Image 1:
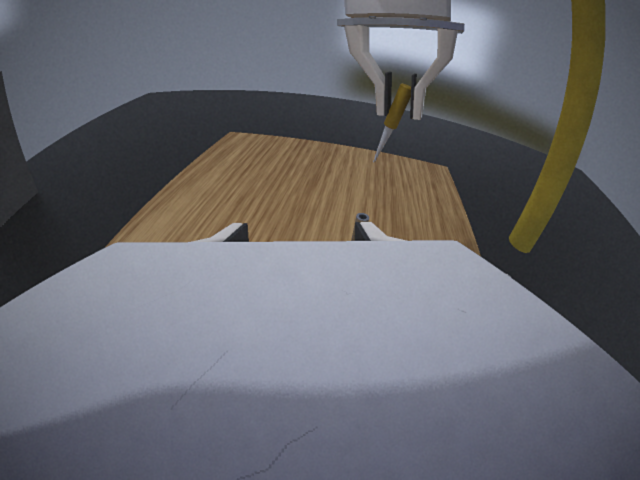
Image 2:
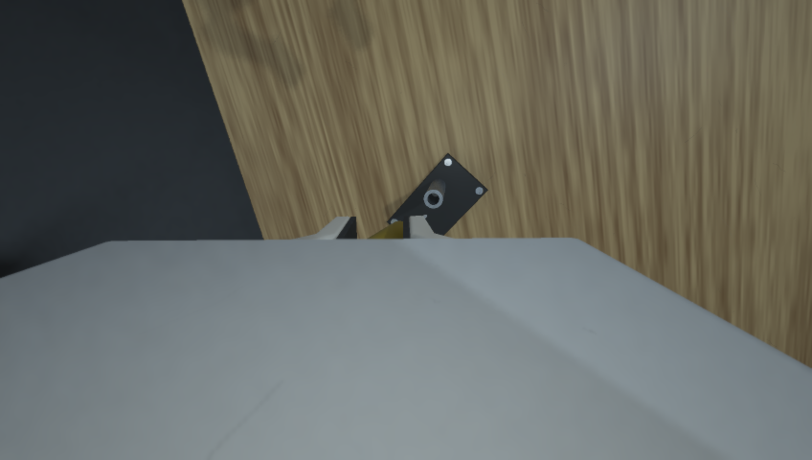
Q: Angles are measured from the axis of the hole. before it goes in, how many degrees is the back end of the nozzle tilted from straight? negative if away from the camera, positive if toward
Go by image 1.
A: +2°
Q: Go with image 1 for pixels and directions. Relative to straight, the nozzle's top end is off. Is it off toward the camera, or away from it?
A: toward
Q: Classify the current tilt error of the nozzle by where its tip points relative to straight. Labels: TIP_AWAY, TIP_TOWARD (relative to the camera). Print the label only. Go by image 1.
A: TIP_AWAY
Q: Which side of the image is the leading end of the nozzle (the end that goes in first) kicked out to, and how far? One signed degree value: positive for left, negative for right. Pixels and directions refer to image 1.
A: 11°
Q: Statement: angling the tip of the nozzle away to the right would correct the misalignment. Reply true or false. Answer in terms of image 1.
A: true
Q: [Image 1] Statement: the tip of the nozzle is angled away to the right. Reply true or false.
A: false
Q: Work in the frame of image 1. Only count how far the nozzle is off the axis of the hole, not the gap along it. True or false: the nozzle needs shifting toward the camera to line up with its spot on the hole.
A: False
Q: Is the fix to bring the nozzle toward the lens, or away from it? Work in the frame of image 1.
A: Away from the lens, 1.6 mm.
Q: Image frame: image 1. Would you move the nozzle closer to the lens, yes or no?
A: No
